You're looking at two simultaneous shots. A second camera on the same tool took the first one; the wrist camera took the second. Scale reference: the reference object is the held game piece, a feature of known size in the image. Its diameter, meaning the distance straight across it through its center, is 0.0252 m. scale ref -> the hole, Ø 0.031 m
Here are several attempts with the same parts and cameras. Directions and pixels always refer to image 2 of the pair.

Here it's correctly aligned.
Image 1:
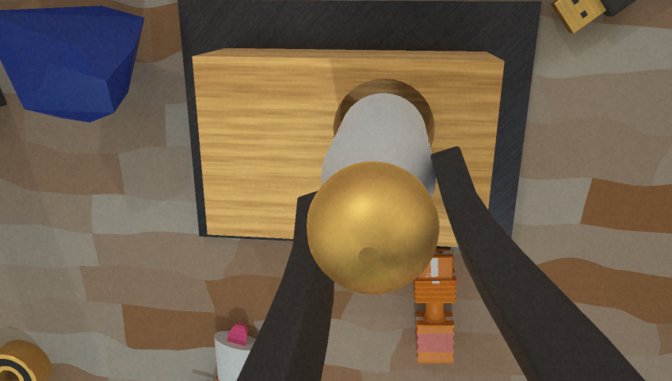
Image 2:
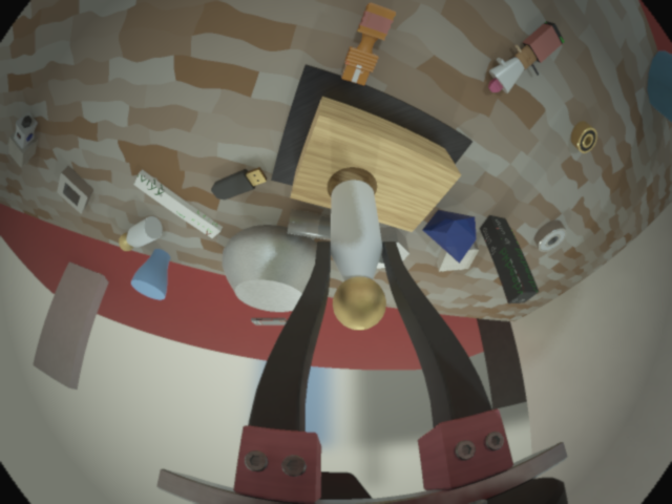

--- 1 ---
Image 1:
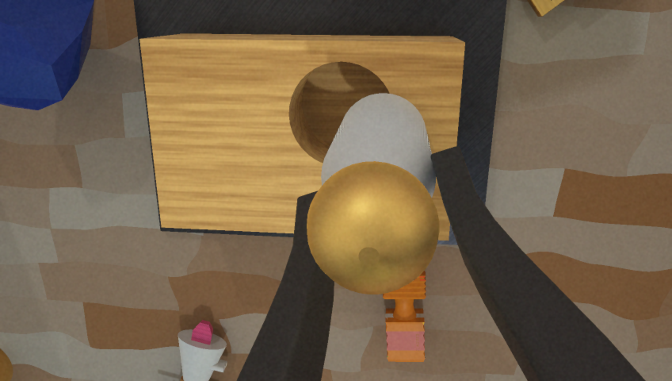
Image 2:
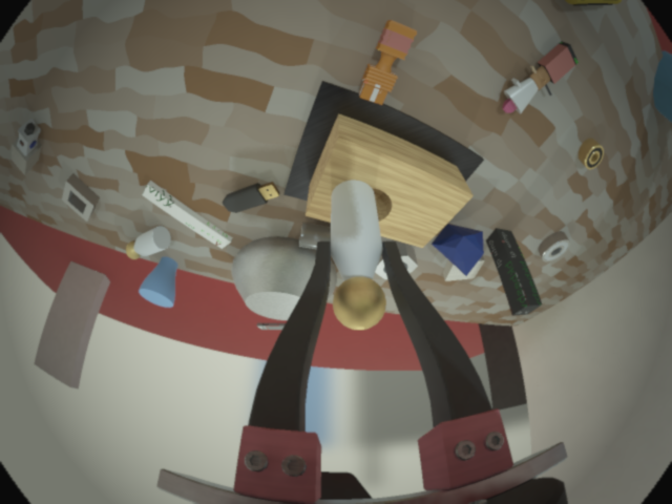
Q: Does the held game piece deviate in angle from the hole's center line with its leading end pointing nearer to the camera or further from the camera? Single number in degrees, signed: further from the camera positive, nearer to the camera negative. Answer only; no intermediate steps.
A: 0.0
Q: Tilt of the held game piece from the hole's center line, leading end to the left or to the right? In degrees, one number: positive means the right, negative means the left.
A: -0.5
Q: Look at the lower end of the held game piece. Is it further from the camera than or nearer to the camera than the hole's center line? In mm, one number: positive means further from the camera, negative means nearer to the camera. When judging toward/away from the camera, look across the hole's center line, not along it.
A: -10.7
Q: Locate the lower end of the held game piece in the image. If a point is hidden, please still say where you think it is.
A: (352, 196)
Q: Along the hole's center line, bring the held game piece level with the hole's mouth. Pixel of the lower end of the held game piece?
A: (352, 195)
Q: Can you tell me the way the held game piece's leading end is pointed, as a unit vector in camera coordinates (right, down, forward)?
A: [0.00, -0.80, 0.60]

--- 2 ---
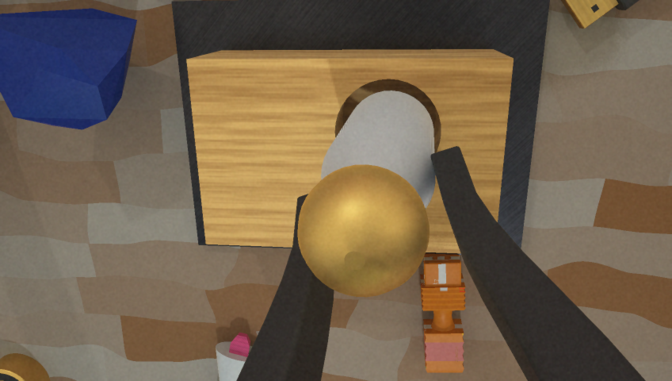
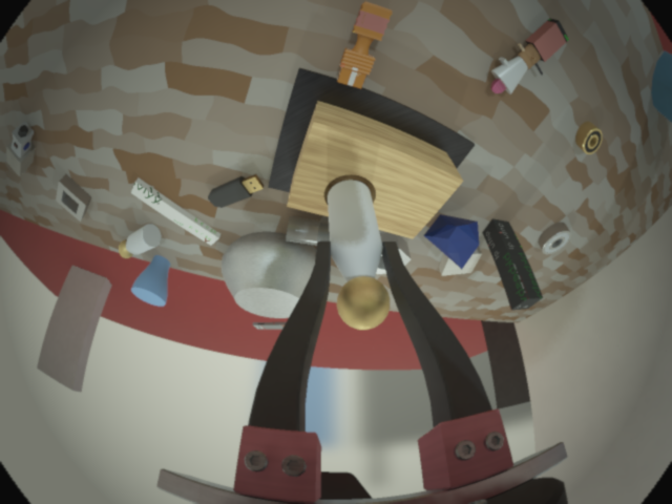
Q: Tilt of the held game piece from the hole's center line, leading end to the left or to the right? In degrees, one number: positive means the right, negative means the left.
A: -3.3
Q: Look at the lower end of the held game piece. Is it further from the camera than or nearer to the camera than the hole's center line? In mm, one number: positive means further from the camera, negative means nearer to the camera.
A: -0.3
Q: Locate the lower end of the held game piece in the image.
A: (349, 196)
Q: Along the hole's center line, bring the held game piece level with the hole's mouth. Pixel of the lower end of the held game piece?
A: (348, 195)
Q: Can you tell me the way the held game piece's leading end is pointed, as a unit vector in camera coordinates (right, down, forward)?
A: [-0.06, -0.80, 0.60]

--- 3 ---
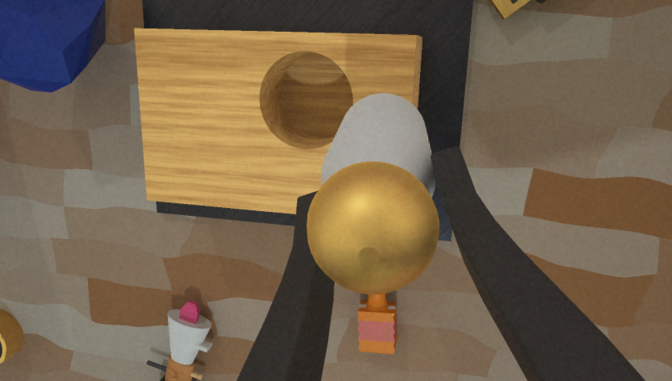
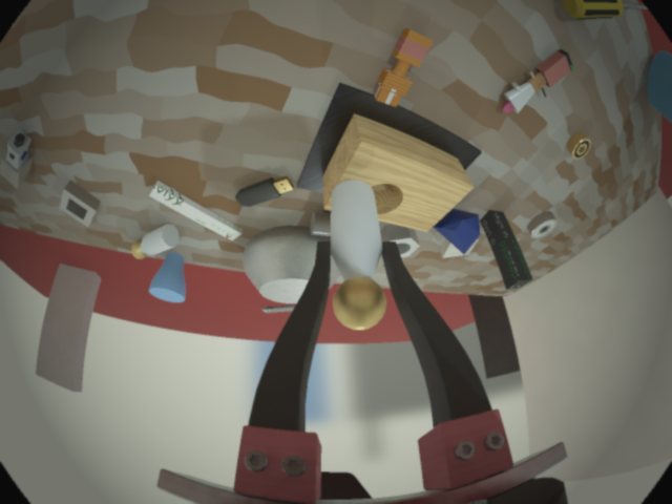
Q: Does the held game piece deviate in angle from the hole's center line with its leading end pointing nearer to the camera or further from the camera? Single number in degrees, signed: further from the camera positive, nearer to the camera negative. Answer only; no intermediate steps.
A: 6.7
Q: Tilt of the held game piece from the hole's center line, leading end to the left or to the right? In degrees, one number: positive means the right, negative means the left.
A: 2.4
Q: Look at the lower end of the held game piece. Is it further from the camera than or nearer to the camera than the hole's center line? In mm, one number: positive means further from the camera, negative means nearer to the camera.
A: -21.7
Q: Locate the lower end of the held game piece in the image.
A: (352, 196)
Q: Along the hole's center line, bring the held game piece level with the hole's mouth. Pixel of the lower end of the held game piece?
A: (350, 182)
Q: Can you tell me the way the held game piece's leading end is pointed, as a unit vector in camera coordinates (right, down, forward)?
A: [0.00, -0.80, 0.60]

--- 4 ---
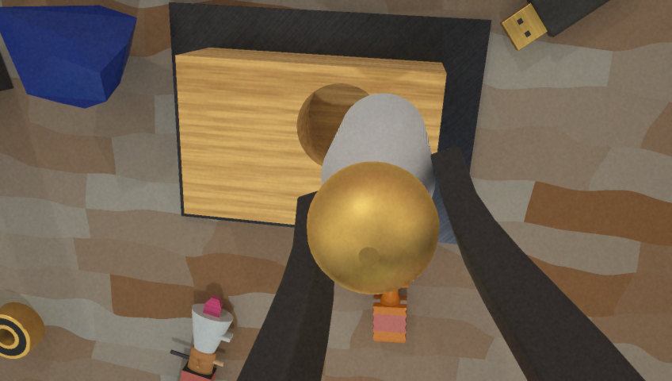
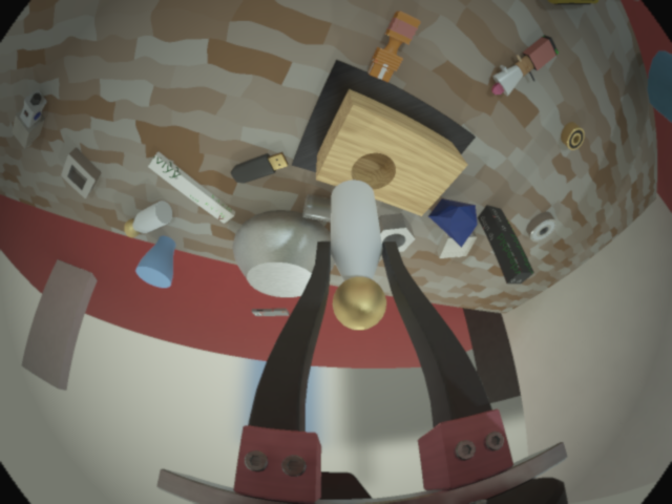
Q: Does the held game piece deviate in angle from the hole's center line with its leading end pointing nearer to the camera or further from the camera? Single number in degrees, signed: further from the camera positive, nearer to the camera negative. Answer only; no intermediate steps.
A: 0.6
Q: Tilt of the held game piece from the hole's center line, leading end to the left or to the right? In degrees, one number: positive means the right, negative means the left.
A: 1.6
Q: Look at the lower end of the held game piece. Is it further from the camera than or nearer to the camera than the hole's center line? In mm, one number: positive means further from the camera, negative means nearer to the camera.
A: -5.0
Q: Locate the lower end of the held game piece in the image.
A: (352, 196)
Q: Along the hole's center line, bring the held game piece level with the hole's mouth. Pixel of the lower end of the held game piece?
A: (349, 170)
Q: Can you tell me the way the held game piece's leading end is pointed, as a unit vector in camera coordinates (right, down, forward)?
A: [0.00, -0.80, 0.60]
